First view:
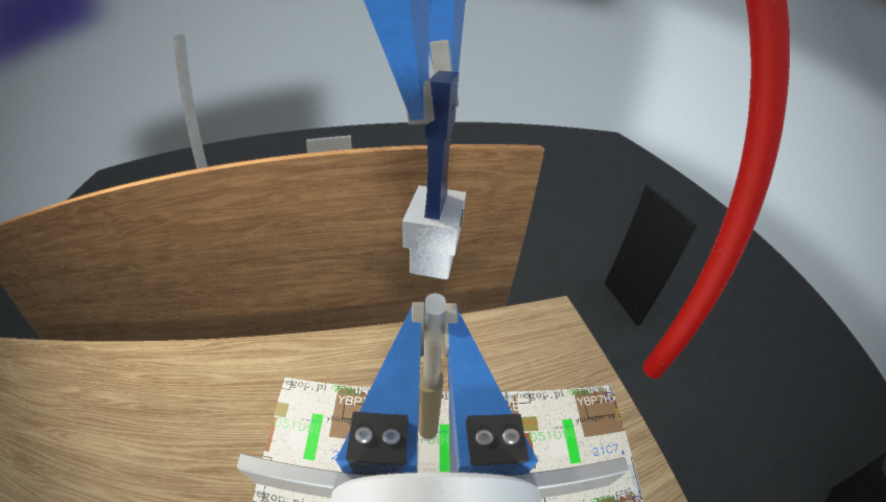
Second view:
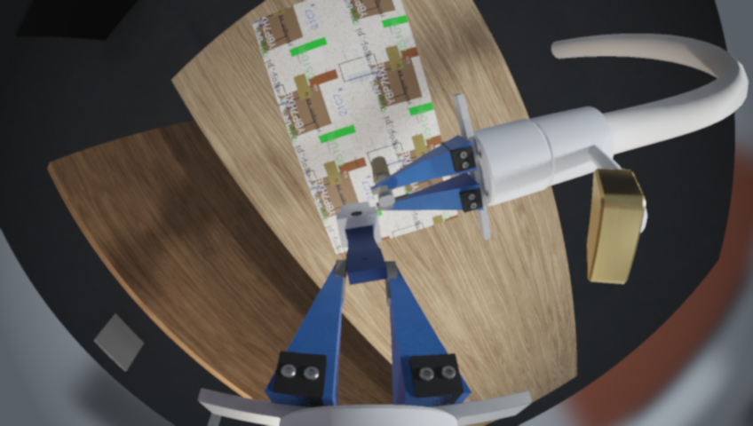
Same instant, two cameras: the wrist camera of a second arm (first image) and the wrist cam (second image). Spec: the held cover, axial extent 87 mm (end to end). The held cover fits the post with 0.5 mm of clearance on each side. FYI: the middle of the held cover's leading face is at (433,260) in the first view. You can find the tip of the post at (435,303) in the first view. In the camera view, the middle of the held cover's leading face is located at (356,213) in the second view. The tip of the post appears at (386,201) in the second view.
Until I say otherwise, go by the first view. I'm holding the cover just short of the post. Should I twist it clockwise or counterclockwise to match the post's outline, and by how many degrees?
Counterclockwise, 11 degrees.

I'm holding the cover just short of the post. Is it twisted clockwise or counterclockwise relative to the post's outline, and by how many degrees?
Clockwise, 11 degrees.

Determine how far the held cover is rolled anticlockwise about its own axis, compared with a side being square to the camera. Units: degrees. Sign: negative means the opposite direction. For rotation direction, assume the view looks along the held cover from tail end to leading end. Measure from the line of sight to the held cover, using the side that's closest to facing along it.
-9

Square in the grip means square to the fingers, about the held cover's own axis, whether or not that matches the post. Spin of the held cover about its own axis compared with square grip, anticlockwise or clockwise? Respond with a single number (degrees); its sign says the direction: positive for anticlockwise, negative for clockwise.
10

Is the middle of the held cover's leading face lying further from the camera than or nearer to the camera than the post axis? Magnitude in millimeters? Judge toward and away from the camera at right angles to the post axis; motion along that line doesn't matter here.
25.6 mm further

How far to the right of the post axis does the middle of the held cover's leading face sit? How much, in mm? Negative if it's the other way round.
-2.1

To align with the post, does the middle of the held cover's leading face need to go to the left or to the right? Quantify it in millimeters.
2.1 mm right

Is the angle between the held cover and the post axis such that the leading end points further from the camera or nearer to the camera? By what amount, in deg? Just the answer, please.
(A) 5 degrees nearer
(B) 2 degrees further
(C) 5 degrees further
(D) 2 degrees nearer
C

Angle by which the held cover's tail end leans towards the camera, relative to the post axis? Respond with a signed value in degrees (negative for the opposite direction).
5
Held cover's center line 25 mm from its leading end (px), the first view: (435,218)
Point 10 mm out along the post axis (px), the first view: (436,286)
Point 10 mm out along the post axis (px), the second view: (387,205)
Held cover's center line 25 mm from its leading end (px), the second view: (358,226)
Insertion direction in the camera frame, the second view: [-0.04, -0.40, 0.92]
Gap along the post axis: 3.9 mm
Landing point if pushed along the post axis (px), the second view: (356,211)
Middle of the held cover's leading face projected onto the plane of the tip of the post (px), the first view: (433,266)
